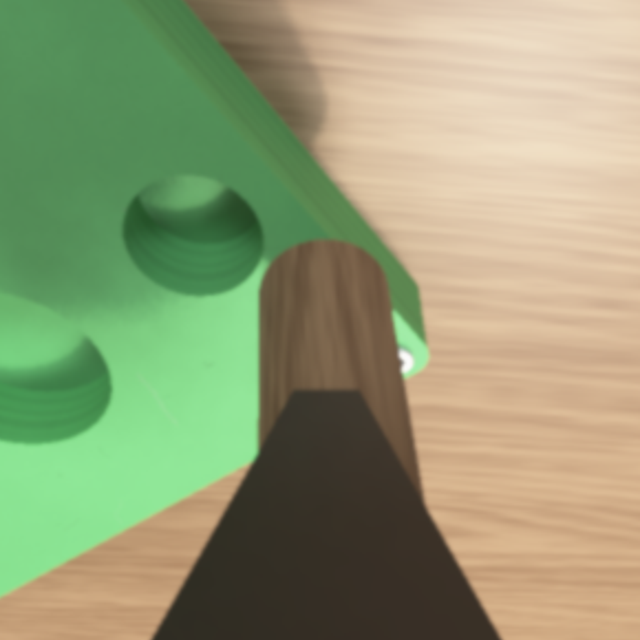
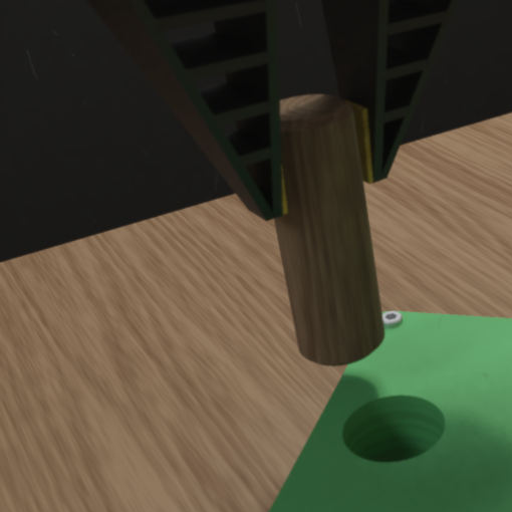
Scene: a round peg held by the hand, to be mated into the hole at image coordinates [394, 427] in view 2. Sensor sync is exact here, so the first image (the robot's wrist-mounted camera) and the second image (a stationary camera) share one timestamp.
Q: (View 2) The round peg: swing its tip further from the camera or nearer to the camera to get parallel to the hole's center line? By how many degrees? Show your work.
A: If it were straight, the round peg would be seen about 57° from end-on
It's seen about 58° from end-on
Its tail end leans 58 - 57 = 1° further from the camera, so its tip points nearer to the camera
Answer: Further, 1 degree
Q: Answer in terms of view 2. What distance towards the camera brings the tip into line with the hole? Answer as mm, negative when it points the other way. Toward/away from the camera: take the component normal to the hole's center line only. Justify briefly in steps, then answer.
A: View 2: tip at (343, 345), hole at (394, 427)
View 1: tip at (323, 289), hole at (193, 239)
Let g be the gap along the axis, d the offset away from view 2's camera, and s the offset to the right in view 2
s ≈ -9.4 mm
In view 2 it looks 19.9 mm out along the axis: 0.78 g + 0.62 d + 0.02 s = 19.9
In view 1 it looks 20.7 mm across the axis (right is positive): 0.95 d - 0.3 s = 20.7
Solving: g = 10.8 mm, d = 18.8 mm
Answer: 18.8
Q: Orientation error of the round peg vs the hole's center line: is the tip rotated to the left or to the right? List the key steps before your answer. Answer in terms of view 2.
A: Tip at (343, 345)
50 mm back along its center line: (309, 145)
If it were straight, that would be at (318, 146)
The difference has a component of 9.1 px to the left
At about 4.84 px/mm, that's 9.1 / 4.84 = 1.9 mm
Its tail end leans asin(1.9 / 50) = 2° that way, so its tip points to the right
Answer: Right
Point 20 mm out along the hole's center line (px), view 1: (181, 318)
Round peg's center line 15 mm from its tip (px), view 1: (328, 351)
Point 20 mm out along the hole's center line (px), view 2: (386, 351)
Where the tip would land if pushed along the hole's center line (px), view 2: (347, 383)
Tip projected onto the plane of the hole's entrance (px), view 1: (322, 249)
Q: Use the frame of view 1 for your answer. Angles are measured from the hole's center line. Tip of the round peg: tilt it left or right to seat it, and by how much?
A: Right by 2°
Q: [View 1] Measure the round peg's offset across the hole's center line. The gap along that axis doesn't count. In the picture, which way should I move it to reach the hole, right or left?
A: left
